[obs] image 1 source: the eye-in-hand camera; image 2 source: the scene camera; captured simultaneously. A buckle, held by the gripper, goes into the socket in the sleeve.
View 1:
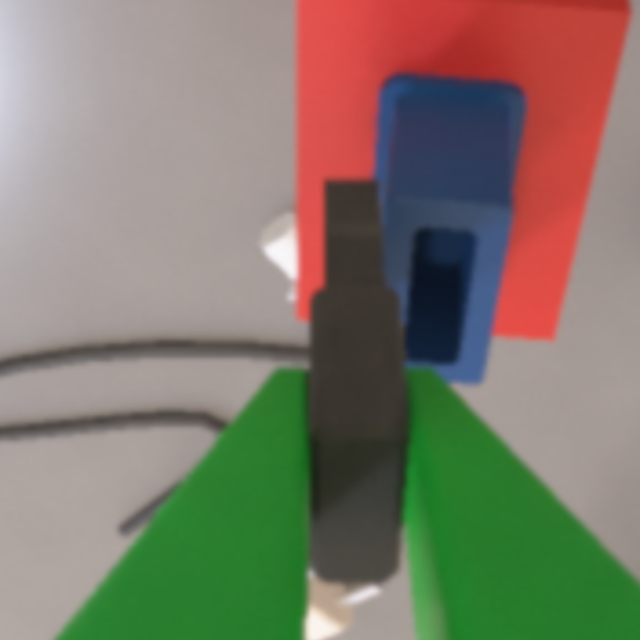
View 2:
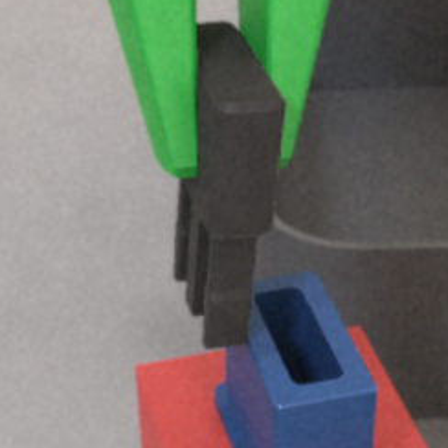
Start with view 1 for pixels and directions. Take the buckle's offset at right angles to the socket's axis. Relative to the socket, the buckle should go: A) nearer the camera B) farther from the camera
B

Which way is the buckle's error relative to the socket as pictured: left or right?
Left

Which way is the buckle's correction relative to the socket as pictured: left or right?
Right

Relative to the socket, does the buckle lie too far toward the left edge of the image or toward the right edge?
It lies too far toward the left edge.

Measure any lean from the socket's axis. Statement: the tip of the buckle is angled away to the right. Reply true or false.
false

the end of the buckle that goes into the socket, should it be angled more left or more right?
right
